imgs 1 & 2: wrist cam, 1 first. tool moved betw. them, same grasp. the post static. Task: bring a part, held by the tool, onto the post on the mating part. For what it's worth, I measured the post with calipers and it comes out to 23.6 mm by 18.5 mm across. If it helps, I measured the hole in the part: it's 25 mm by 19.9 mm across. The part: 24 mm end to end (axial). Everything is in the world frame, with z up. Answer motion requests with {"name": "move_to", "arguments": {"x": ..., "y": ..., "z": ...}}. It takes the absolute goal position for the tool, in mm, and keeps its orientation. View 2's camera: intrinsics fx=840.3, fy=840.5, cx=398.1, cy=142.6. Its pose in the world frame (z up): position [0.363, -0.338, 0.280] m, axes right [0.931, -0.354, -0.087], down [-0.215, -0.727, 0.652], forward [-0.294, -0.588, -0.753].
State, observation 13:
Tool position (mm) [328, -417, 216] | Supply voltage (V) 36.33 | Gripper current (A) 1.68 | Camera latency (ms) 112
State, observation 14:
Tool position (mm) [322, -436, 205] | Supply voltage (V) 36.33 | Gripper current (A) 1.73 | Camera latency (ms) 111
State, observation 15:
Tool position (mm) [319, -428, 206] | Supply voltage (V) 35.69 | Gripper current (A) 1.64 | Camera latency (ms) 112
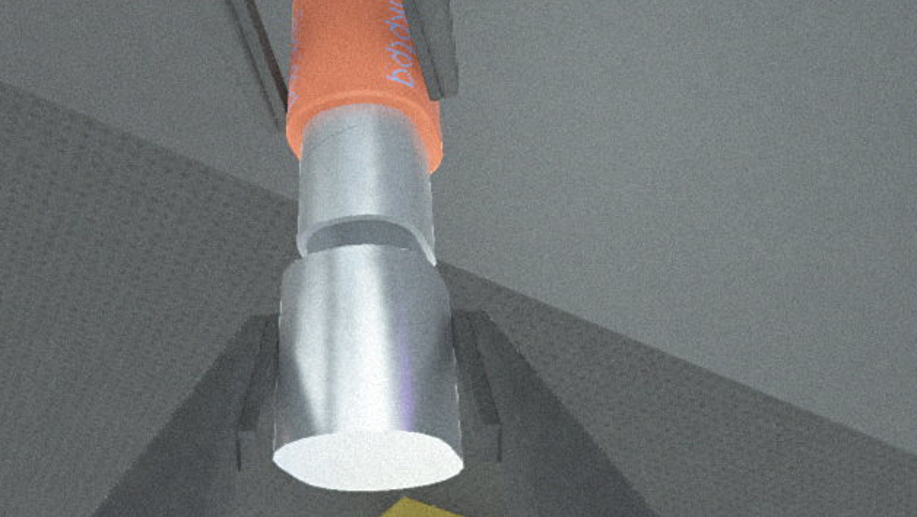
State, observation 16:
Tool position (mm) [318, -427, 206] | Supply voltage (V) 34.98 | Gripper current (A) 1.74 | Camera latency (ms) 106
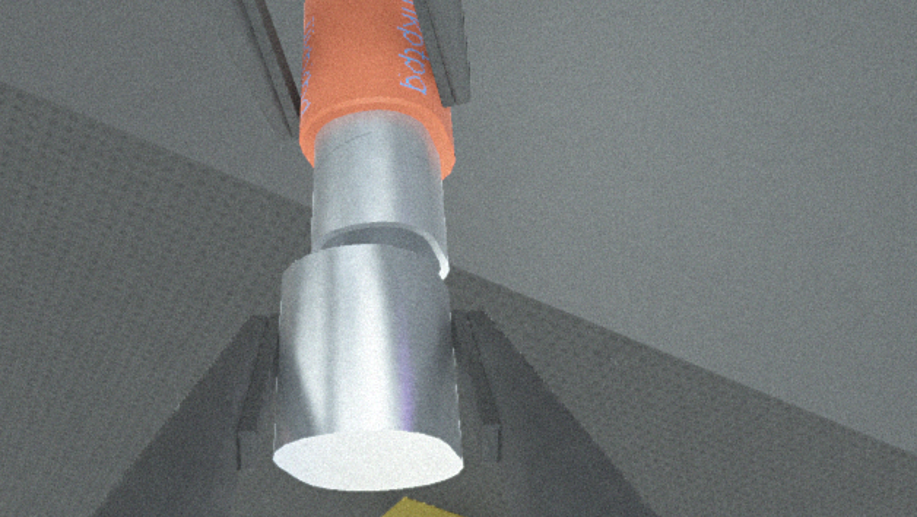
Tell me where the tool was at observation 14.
[322, -436, 205]
